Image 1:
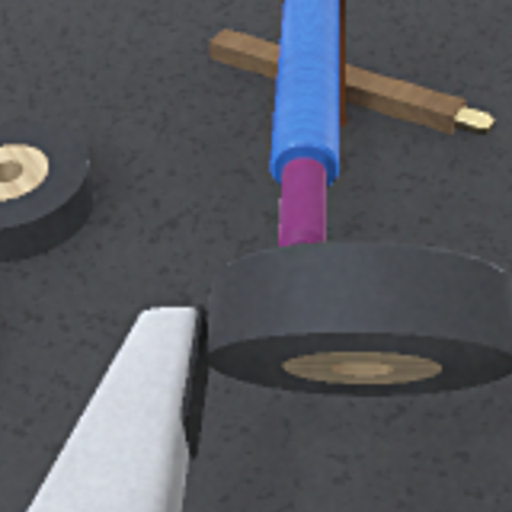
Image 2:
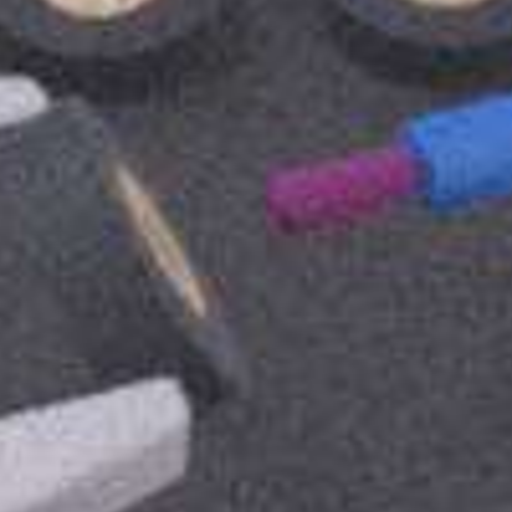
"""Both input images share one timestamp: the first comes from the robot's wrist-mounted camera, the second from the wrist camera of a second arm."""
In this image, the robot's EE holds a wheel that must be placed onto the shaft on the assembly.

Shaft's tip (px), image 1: (301, 252)
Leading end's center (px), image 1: (363, 288)
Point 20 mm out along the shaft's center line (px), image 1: (298, 355)
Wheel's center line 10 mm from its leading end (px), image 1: (362, 363)
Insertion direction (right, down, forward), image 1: [-0.02, -0.52, 0.85]
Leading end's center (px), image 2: (160, 239)
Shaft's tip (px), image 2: (270, 210)
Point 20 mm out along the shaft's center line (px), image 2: (113, 254)
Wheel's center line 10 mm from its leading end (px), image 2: (85, 284)
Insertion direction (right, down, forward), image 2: [0.94, -0.22, 0.26]
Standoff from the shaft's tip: 17.6 mm
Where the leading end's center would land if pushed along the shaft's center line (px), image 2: (304, 199)
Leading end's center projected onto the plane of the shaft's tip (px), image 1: (360, 198)
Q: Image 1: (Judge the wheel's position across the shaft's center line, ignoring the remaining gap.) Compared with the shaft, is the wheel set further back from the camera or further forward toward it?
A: Further forward
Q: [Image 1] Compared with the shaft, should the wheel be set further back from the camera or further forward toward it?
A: Further back
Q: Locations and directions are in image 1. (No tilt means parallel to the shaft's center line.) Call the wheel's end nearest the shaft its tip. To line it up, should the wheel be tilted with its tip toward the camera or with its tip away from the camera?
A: Tilt it 27° with its tip away from the camera.
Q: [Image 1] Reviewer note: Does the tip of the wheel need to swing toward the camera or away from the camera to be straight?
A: The tip needs to swing 27° away from the camera.
